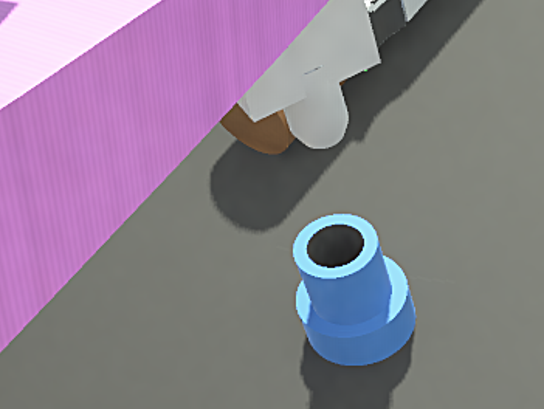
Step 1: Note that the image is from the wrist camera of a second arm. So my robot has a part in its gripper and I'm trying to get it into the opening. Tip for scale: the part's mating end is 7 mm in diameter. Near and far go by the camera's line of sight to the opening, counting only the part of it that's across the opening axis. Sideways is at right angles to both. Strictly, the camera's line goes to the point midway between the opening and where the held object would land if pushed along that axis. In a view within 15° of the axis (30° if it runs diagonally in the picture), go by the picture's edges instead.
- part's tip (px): [323, 134]
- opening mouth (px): [335, 245]
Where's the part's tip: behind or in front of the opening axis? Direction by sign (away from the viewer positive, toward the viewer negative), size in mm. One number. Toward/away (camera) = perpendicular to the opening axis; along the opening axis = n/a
3
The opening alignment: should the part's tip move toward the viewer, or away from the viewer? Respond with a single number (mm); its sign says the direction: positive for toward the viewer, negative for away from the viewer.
3
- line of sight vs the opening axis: 44°
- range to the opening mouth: 19.4 cm
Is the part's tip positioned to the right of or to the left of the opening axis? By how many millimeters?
3 mm right
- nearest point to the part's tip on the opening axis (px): [305, 159]
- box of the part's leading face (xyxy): [302, 120, 344, 148]
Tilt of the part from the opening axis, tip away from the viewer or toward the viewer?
toward
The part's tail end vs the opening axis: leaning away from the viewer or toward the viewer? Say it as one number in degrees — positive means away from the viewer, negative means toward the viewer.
4
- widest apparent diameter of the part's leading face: 43 px
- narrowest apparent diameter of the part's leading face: 27 px
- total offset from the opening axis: 4 mm
